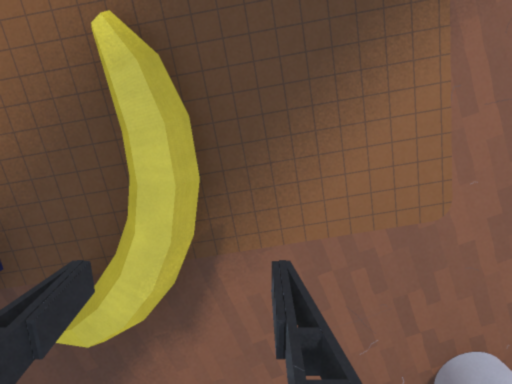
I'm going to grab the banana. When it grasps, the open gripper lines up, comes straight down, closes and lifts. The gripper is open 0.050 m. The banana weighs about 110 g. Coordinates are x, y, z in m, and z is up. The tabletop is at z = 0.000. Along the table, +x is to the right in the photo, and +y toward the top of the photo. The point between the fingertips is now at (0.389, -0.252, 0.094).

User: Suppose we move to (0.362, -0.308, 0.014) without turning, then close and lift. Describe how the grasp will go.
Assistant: A finger hits the banana on the way in.
